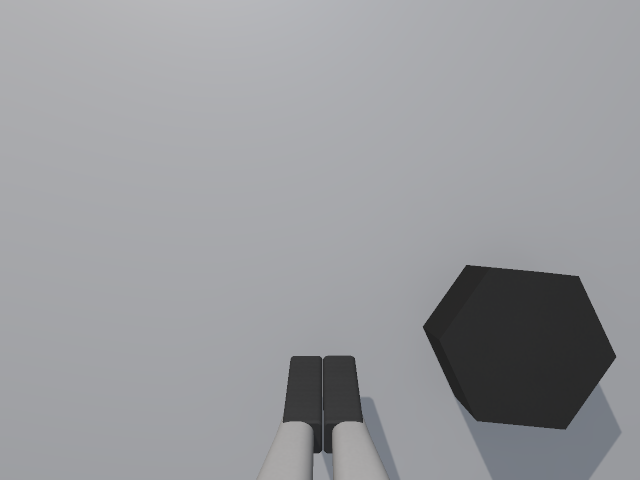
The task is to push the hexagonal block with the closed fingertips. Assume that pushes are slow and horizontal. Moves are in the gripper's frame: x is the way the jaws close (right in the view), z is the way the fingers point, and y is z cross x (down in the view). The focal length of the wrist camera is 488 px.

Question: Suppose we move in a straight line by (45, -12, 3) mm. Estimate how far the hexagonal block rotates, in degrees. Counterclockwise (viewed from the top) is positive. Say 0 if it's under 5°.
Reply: -20

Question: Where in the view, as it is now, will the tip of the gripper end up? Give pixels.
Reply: (472, 327)

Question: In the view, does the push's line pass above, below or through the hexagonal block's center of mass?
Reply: Above it

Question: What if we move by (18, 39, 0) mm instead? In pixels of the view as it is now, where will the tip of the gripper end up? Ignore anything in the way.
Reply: (377, 476)

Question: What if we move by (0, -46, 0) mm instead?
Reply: (322, 220)

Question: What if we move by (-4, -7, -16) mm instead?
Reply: (306, 378)
